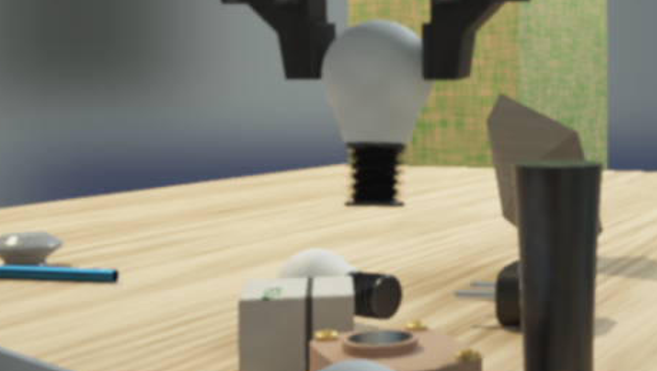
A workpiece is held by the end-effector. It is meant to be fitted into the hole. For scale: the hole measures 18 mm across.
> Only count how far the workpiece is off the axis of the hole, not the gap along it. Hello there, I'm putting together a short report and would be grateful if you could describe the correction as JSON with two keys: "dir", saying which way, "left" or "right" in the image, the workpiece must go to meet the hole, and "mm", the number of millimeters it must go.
{"dir": "right", "mm": 1.4}

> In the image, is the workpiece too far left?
Yes

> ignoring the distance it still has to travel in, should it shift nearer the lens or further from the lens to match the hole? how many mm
further from the lens, 4.0 mm

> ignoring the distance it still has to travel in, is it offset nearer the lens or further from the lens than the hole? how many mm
nearer the lens, 4.0 mm

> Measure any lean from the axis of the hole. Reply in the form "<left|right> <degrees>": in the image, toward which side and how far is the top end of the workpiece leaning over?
right 2

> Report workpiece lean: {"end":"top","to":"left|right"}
{"end":"top","to":"right"}

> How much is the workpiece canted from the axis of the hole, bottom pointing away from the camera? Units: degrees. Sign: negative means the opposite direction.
-7

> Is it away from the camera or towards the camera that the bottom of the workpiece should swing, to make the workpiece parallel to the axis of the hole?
away

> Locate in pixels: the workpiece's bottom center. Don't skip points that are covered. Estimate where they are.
(374, 206)

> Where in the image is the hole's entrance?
(380, 337)

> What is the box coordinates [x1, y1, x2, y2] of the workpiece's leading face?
[345, 206, 403, 207]

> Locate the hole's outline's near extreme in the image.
(380, 344)

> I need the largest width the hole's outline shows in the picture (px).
67

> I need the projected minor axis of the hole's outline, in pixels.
15

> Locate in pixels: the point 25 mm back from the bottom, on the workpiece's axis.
(377, 114)

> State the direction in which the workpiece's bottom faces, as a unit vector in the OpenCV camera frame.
[-0.01, 0.99, -0.10]

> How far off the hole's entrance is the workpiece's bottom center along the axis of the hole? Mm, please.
36.1 mm

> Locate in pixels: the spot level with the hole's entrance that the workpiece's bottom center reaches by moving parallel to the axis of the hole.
(375, 340)

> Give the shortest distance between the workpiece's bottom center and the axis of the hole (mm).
4.2

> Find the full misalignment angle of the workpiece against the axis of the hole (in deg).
7
